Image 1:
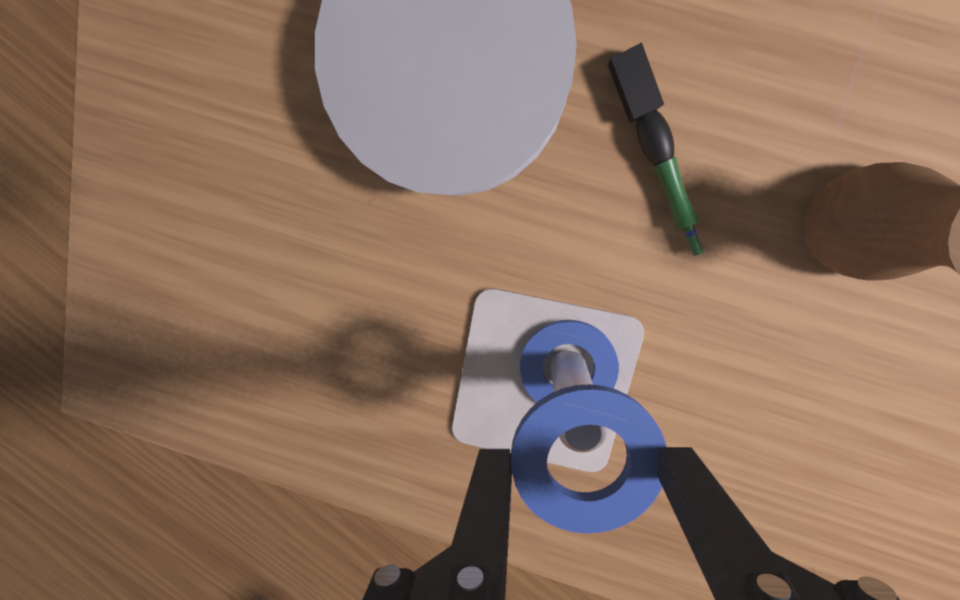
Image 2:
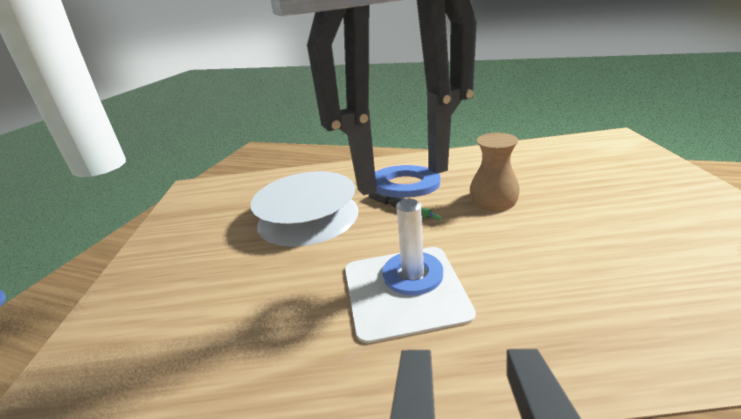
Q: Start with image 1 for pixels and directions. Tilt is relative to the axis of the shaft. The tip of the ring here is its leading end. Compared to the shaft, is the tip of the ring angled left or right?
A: Left.

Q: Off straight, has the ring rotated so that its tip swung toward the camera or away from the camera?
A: Away from the camera

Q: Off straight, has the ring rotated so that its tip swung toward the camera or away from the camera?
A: Away from the camera

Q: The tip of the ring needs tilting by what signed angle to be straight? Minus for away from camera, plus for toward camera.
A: +2°

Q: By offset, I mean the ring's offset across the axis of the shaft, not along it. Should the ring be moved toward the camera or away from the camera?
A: away from the camera
